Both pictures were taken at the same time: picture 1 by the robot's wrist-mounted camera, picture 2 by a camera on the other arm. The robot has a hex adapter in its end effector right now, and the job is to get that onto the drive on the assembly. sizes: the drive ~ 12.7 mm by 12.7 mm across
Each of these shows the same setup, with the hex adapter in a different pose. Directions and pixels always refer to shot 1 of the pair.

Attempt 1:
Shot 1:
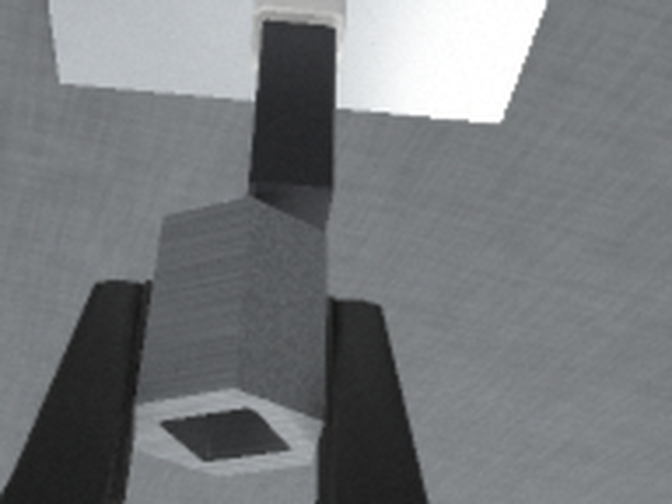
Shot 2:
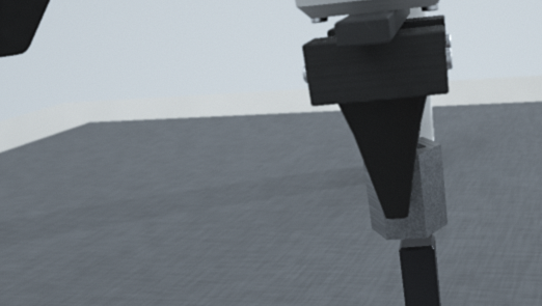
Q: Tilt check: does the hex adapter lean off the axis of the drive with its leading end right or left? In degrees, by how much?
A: 0°

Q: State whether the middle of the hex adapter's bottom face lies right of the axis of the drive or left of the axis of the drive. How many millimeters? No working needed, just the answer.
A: Left, 6.3 mm

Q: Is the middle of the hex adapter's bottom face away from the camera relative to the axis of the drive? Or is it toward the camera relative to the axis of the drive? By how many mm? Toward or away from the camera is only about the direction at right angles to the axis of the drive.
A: Toward, 1.7 mm

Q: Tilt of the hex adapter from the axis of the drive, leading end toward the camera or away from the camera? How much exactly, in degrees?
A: 0°
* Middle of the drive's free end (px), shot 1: (287, 216)

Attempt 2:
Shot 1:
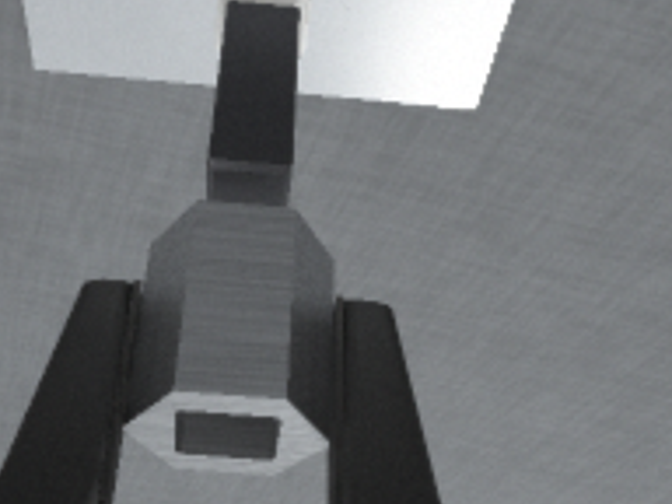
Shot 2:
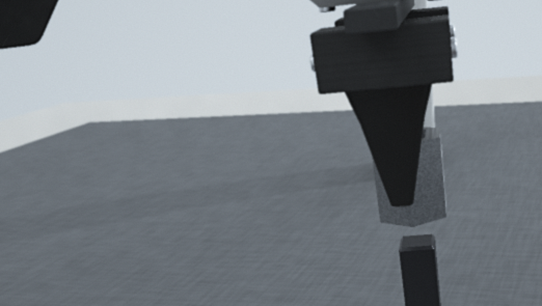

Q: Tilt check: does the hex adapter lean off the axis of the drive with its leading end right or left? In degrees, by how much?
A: 0°

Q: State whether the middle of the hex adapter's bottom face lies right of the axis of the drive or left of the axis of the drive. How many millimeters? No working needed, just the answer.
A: 0.0 mm

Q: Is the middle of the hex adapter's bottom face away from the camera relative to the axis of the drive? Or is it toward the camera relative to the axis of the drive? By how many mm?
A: 0.0 mm

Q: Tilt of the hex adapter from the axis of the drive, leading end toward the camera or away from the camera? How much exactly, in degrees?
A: 0°
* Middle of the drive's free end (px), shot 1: (247, 194)

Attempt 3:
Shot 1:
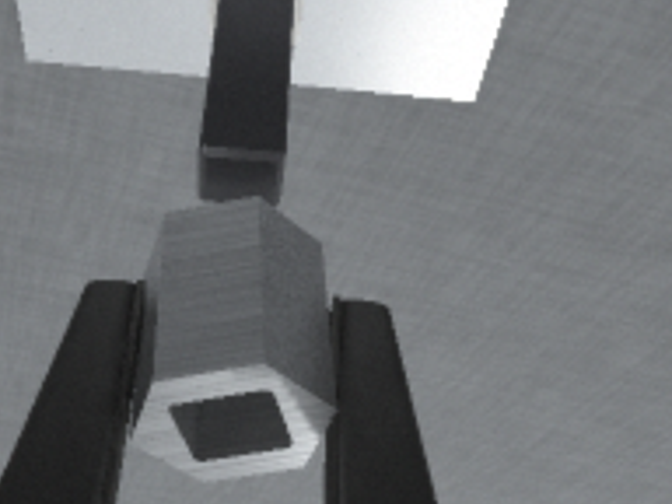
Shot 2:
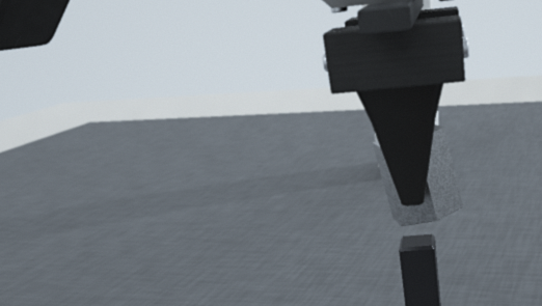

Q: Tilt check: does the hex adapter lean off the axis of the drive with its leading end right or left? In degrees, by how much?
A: Left, 4°

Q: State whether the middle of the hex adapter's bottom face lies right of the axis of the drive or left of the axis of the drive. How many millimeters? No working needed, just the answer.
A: Left, 0.1 mm

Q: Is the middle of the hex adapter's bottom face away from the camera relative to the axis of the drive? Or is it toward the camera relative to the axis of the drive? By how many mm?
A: Away, 4.8 mm

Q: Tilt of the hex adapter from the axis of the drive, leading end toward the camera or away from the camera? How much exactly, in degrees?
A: Away, 9°
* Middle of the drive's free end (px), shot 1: (239, 182)

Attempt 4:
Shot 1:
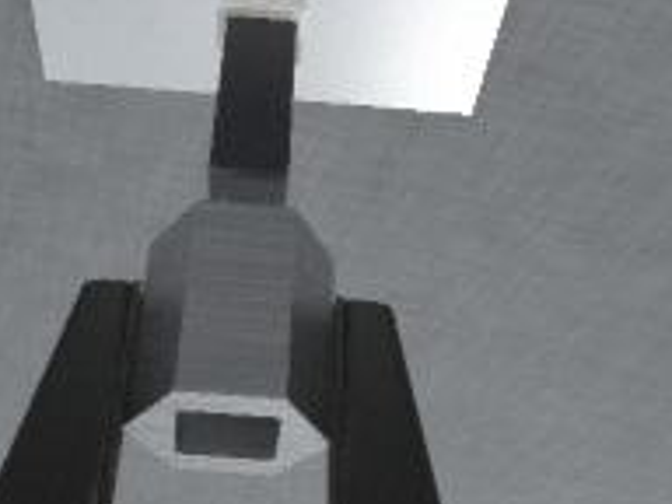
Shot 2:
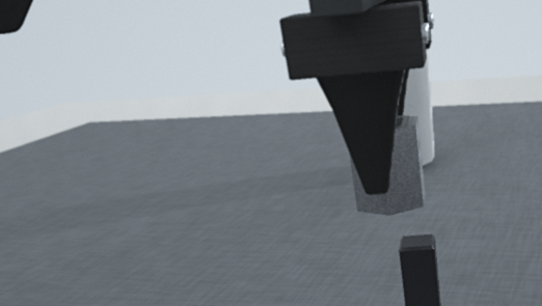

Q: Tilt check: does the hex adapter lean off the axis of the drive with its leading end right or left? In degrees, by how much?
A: 0°

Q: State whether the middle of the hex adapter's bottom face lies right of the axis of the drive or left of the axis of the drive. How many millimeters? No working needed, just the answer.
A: 0.0 mm

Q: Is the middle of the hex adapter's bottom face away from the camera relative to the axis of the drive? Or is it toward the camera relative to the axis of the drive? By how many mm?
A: Toward, 7.4 mm

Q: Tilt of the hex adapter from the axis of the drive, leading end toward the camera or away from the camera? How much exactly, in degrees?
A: 0°
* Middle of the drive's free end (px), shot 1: (246, 199)

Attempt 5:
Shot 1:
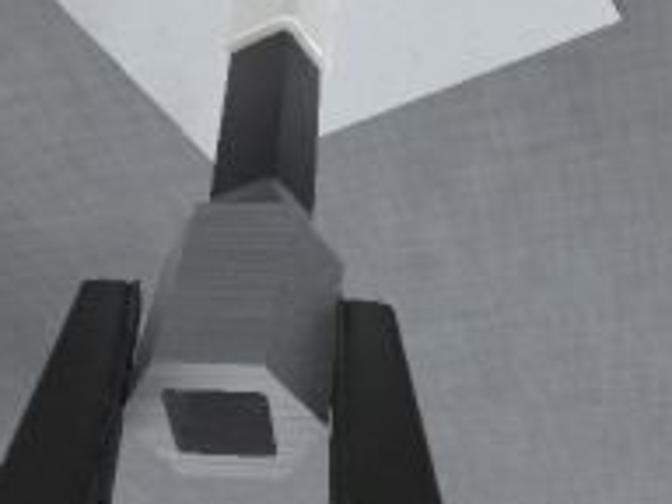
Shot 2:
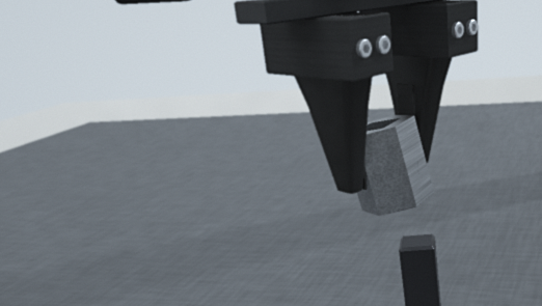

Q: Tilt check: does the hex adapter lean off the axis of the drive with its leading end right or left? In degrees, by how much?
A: Right, 4°

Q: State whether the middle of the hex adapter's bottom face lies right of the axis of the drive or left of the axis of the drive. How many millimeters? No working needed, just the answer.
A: Left, 0.5 mm

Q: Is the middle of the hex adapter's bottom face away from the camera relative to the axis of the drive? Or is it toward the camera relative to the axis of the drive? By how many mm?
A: Toward, 6.6 mm

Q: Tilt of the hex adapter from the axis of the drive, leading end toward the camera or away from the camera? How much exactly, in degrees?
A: Away, 8°
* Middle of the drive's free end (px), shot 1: (261, 215)
